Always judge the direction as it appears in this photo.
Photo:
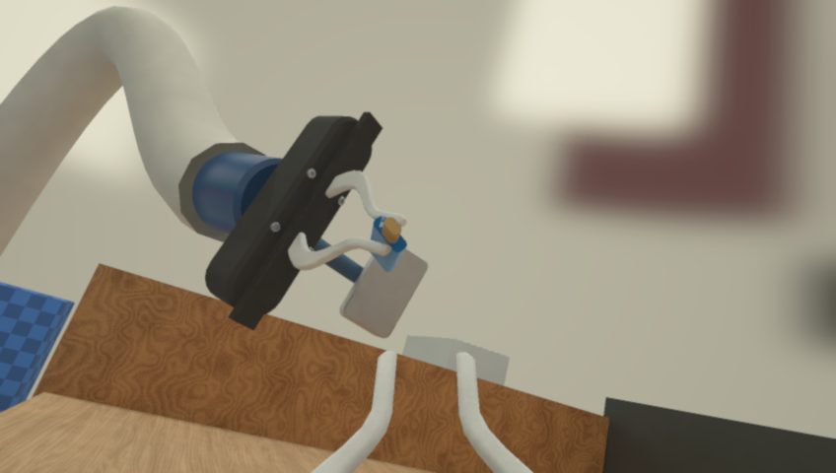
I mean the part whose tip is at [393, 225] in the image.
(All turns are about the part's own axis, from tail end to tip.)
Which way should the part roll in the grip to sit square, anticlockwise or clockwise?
anticlockwise
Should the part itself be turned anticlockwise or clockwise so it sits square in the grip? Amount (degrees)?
22° anticlockwise
